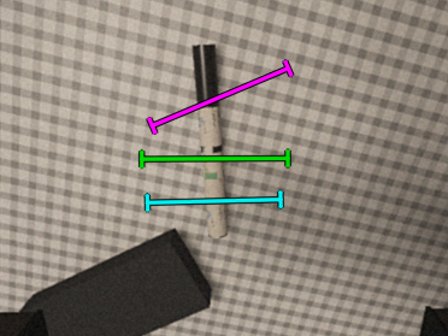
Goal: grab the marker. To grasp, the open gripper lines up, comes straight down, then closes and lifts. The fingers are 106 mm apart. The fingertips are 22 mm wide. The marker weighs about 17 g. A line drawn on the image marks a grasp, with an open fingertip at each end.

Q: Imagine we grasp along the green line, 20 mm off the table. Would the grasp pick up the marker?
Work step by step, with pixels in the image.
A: Open fingertips: [141, 159] and [287, 158]
Way in: clear.
Between the pads: nothing. They close 4 mm short of it.
Answer: No
